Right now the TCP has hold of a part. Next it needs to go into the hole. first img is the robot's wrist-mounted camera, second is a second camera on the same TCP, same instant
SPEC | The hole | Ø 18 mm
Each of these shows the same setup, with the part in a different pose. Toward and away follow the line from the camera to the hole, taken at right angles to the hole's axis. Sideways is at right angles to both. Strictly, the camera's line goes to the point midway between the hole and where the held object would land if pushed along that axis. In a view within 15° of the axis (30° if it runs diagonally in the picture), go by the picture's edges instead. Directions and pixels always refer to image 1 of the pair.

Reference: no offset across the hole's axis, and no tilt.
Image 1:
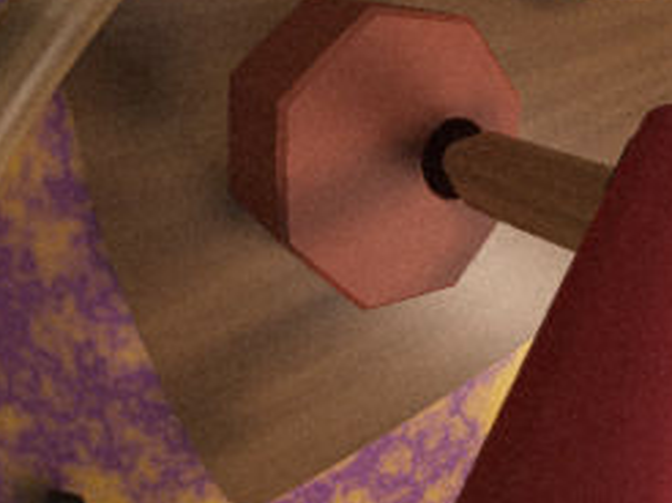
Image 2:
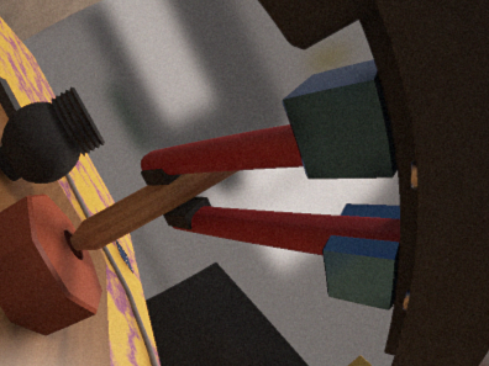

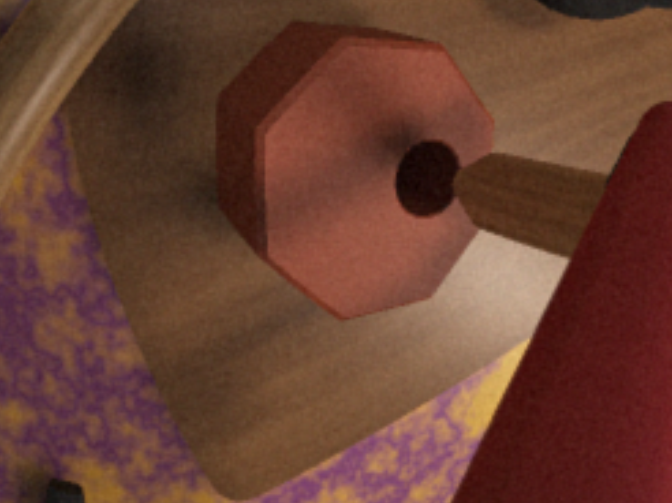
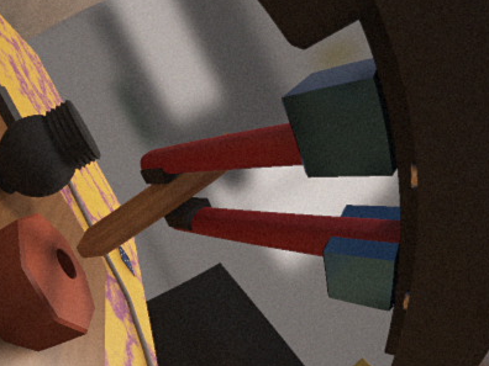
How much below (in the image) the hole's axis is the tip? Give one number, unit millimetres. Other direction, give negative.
-3
